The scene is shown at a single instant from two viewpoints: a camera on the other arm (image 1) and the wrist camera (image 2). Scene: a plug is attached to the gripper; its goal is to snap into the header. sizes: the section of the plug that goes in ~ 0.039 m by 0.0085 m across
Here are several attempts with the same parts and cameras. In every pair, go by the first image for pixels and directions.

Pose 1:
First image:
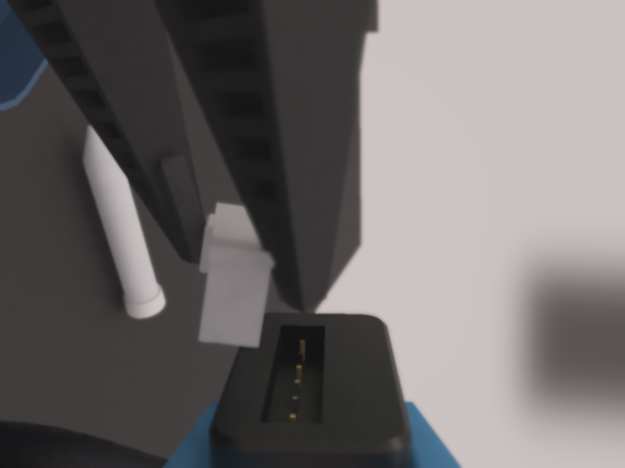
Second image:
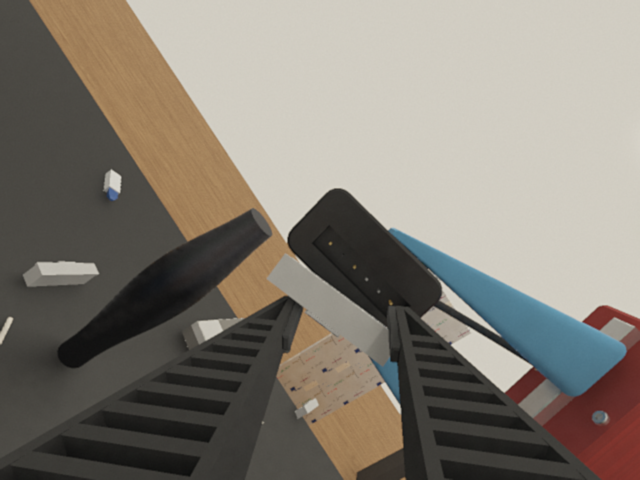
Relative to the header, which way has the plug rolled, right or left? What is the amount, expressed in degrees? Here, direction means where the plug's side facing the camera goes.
right, 9 degrees
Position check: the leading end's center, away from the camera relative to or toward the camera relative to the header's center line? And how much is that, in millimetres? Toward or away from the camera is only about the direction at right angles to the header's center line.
away, 1.6 mm
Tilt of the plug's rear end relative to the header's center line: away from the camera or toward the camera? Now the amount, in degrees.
away, 2 degrees
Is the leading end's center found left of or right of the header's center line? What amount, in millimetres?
left, 11.8 mm
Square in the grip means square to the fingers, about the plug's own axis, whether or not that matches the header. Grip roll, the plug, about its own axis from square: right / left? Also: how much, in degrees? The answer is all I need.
left, 31 degrees
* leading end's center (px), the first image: (228, 304)
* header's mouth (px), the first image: (298, 365)
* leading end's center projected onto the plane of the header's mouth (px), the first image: (230, 363)

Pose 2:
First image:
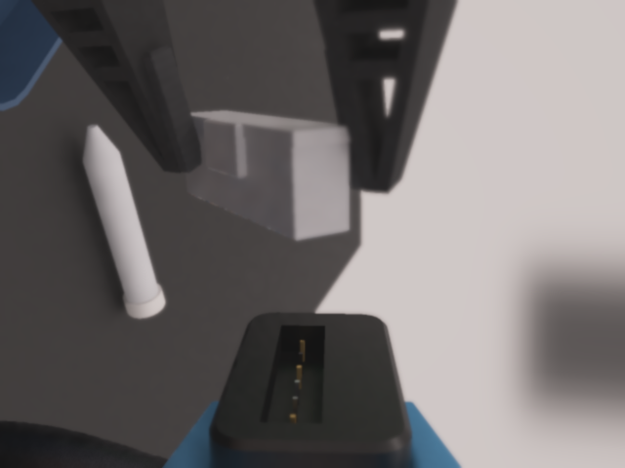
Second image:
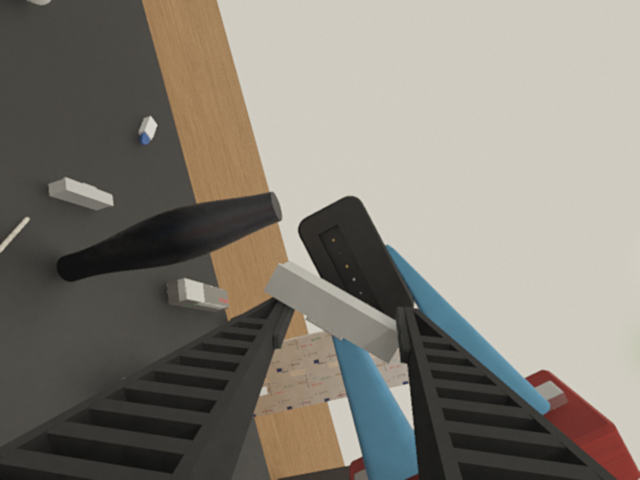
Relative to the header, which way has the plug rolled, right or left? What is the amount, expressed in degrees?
right, 33 degrees
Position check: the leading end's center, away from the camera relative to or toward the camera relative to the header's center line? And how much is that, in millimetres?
toward, 3.7 mm
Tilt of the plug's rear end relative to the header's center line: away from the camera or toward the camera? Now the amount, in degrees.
toward, 3 degrees
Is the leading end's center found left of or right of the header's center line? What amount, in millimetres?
left, 6.6 mm
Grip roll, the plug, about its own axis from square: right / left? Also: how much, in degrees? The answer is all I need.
left, 25 degrees
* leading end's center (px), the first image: (257, 210)
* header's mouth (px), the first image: (298, 365)
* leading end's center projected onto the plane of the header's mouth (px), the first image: (259, 375)

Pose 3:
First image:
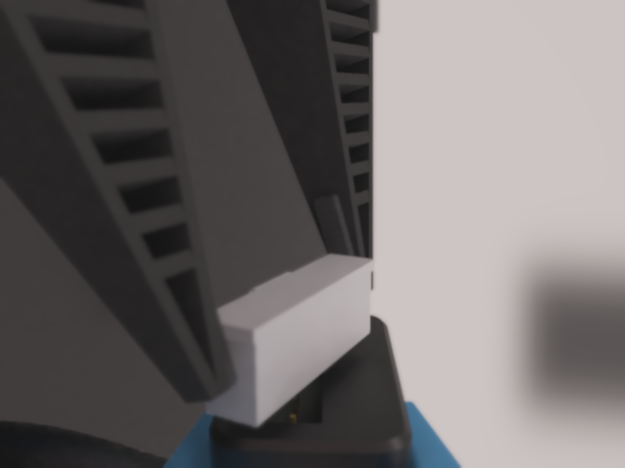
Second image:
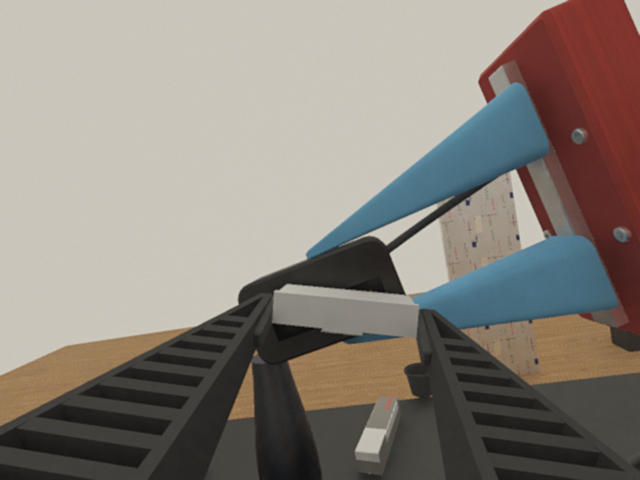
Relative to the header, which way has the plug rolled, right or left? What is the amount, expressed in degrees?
left, 26 degrees
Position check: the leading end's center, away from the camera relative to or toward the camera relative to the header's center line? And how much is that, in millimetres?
toward, 6.7 mm
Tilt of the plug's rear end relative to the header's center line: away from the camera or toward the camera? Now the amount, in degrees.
0 degrees
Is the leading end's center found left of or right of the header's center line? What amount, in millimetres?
right, 0.2 mm
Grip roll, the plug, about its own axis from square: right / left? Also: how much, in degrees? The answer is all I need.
0 degrees
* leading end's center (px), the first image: (299, 368)
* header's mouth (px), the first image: (298, 365)
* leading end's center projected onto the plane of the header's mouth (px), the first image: (299, 382)

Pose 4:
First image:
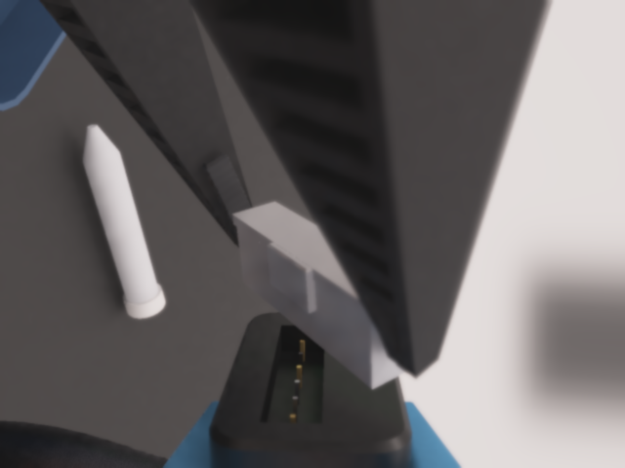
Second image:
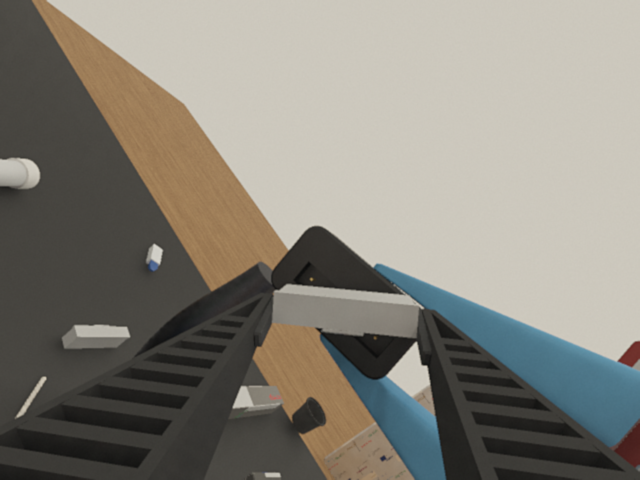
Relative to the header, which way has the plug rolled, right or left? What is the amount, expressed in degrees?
right, 35 degrees
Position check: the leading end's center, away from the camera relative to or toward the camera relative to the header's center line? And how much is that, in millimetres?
toward, 1.3 mm
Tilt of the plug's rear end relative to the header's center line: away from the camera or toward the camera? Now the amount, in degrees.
toward, 13 degrees
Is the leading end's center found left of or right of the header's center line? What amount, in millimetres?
right, 3.7 mm
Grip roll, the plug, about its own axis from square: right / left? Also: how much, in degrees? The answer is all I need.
0 degrees
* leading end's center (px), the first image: (319, 320)
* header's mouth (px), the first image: (298, 365)
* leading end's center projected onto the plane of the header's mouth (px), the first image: (319, 369)
